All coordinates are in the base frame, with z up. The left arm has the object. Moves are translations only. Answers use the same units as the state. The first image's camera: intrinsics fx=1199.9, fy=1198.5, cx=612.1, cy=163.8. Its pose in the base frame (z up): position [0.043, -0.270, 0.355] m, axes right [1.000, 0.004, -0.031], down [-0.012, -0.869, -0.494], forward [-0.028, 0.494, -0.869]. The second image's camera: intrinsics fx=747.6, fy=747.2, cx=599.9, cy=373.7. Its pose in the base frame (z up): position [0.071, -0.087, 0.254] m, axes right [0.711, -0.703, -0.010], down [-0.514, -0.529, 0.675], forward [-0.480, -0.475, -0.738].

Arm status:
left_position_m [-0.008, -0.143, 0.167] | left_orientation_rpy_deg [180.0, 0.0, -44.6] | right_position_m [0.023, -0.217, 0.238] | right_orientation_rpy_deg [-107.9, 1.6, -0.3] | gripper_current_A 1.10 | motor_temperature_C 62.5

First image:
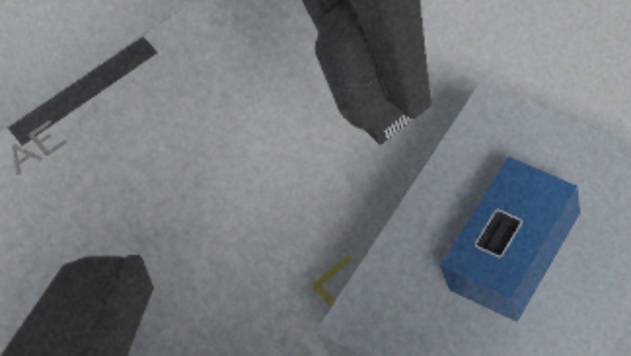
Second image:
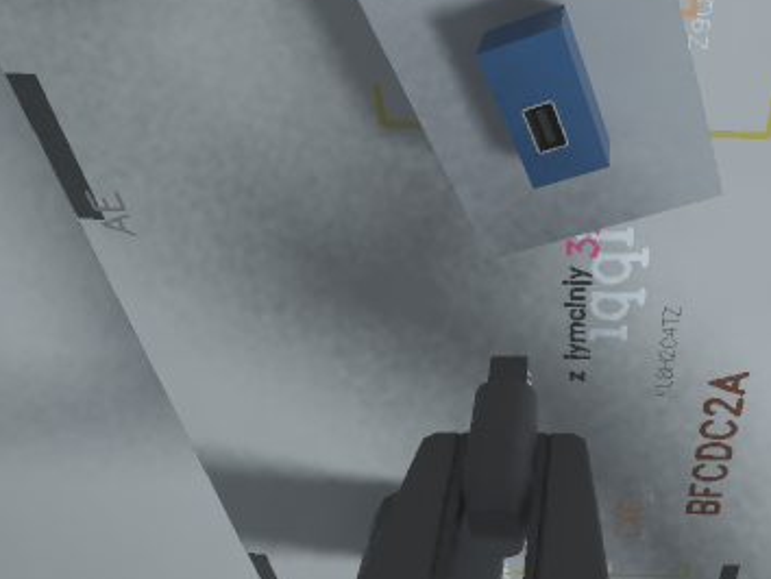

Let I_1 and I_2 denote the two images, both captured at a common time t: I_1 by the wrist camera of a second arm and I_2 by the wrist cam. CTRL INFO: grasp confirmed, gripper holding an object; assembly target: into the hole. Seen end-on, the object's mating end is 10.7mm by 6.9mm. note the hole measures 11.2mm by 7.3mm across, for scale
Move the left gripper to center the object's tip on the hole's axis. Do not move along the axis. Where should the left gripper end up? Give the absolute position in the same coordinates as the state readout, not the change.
[0.005, -0.133, 0.167]
